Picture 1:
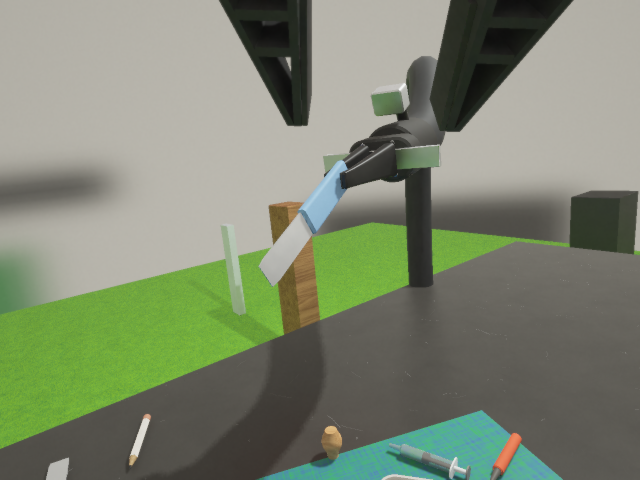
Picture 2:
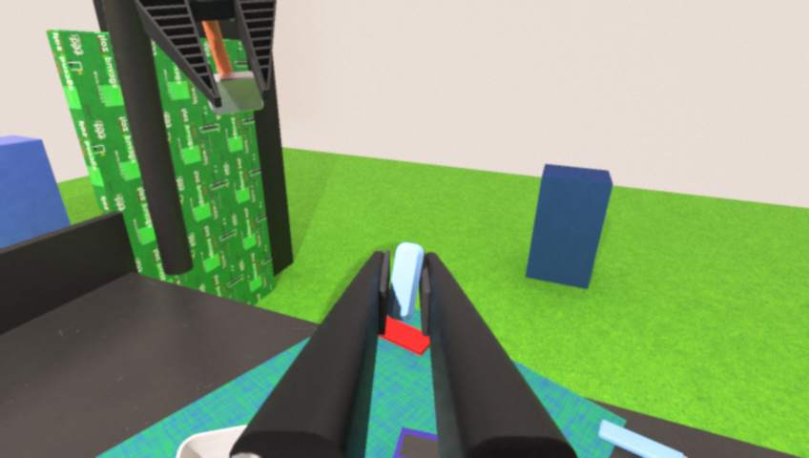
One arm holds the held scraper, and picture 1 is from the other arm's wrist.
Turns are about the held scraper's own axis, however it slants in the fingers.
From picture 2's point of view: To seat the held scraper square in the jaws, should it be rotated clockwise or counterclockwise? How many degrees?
8° counterclockwise

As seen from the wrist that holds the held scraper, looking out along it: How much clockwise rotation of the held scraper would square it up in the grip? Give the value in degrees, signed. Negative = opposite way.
-8
